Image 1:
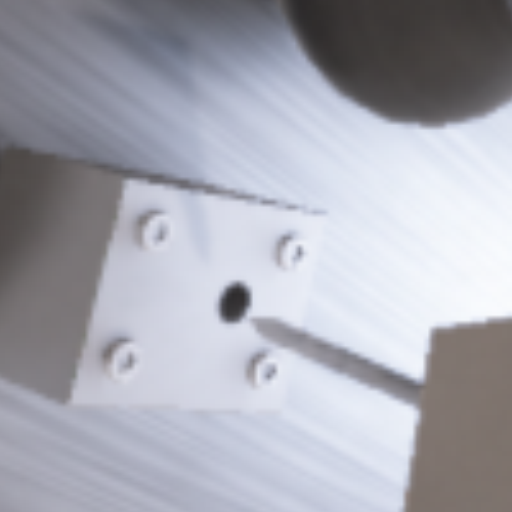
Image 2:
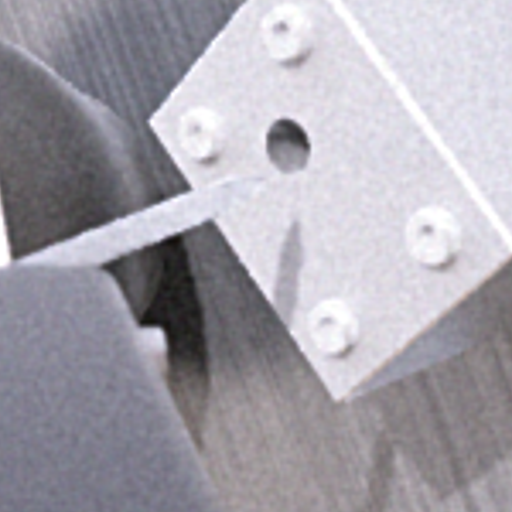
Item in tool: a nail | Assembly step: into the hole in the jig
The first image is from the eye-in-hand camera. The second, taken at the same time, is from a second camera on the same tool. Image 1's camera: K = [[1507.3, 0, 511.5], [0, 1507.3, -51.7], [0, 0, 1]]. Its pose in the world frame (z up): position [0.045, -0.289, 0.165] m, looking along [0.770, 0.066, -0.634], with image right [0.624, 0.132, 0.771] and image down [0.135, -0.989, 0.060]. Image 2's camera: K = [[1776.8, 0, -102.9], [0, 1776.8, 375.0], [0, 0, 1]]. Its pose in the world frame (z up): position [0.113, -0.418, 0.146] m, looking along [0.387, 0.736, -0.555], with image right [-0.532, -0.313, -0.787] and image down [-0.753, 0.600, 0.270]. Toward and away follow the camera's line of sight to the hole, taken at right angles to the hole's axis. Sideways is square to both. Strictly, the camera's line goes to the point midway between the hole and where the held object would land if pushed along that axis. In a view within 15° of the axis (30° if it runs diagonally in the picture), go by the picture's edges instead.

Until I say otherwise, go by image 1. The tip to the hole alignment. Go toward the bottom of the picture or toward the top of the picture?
Up

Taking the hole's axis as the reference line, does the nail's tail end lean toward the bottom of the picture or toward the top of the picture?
Down

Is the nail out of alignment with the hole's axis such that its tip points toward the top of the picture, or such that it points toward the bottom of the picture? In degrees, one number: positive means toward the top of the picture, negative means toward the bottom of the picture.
4

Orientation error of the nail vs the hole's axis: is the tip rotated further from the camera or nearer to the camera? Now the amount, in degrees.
Further, 4 degrees

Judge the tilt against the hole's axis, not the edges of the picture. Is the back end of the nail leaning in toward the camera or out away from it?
toward

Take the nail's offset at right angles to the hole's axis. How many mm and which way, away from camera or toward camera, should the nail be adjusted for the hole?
2.6 mm away from the camera.

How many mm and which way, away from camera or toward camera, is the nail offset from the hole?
2.6 mm toward the camera.
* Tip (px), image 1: [249, 319]
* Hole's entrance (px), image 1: [234, 302]
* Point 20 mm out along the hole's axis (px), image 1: [349, 339]
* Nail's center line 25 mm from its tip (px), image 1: [387, 381]
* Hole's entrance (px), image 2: [287, 146]
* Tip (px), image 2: [263, 179]
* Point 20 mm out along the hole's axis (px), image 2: [128, 194]
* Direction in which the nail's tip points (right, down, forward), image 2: [0.72, -0.31, 0.62]
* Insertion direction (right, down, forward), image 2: [0.79, -0.27, 0.55]
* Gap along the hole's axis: 6.2 mm
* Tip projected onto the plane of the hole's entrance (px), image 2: [310, 165]
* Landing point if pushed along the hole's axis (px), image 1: [215, 308]
